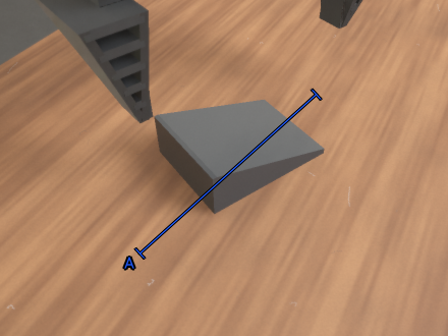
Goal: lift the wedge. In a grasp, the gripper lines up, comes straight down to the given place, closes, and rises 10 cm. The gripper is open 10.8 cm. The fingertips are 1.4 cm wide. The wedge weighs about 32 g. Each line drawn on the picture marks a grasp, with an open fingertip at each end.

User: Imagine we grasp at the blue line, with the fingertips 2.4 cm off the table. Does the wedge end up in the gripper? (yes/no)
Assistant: no
